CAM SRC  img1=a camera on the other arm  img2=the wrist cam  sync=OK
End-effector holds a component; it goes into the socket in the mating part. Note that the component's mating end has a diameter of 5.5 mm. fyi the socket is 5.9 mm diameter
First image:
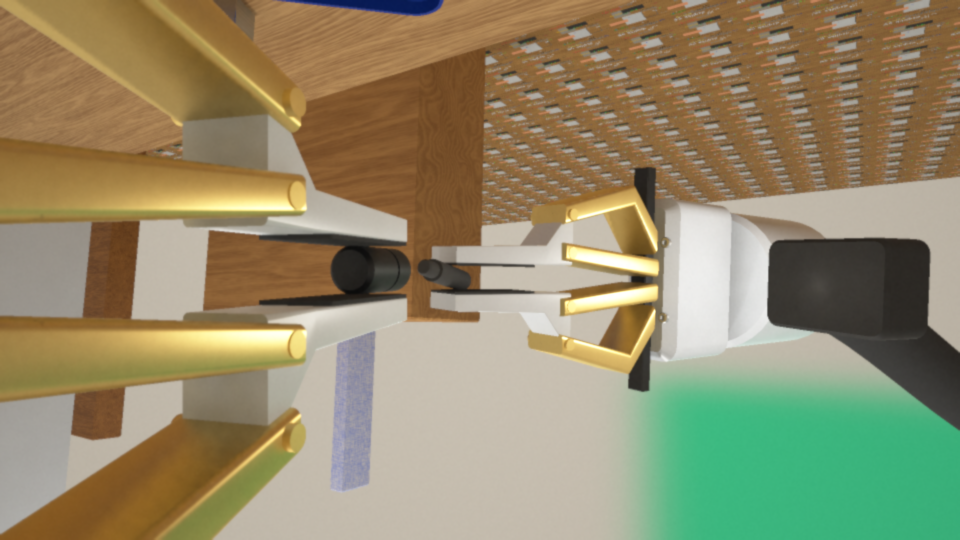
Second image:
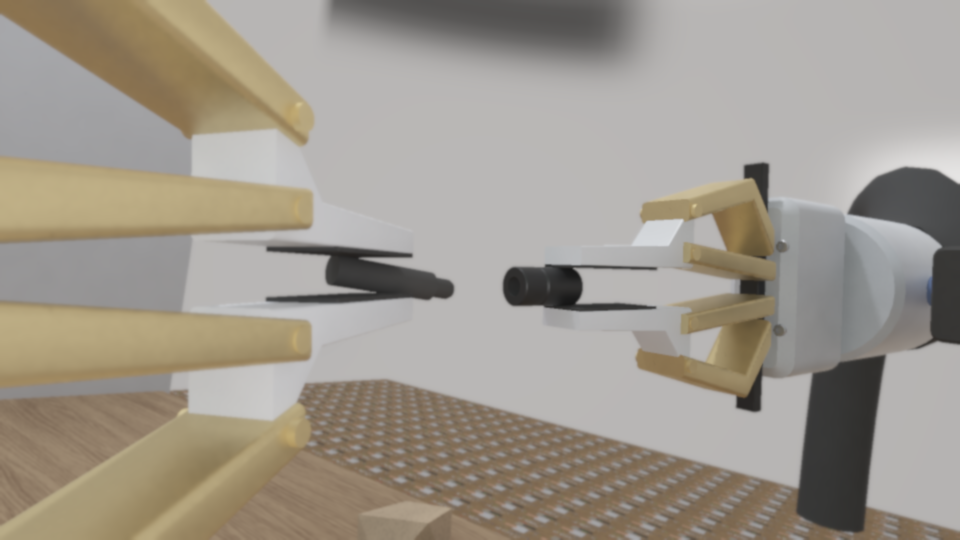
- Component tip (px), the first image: (423, 267)
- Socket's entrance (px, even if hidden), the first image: (391, 270)
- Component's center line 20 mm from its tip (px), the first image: (447, 275)
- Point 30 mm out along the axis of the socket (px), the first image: (429, 270)
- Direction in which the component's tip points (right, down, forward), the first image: [-0.32, -0.14, -0.94]
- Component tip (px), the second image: (449, 289)
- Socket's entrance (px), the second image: (513, 286)
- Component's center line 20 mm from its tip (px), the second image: (386, 278)
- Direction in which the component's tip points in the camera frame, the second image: [0.77, 0.16, 0.62]
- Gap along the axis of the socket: 22.8 mm
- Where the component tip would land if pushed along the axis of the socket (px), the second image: (514, 289)
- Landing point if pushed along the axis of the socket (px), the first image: (393, 266)
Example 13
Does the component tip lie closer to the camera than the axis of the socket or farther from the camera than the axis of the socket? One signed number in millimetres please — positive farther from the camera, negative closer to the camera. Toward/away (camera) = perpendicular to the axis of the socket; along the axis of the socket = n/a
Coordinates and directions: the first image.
-0.6
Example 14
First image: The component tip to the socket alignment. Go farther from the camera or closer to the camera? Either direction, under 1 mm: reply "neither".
neither
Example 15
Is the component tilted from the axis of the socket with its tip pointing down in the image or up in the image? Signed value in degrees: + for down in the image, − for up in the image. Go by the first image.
-8.3
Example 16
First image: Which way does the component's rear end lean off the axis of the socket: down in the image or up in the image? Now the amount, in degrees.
8.3° down
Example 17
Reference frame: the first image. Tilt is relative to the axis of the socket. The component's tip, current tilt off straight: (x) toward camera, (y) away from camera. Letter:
y
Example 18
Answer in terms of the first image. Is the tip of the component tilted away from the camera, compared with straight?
Yes
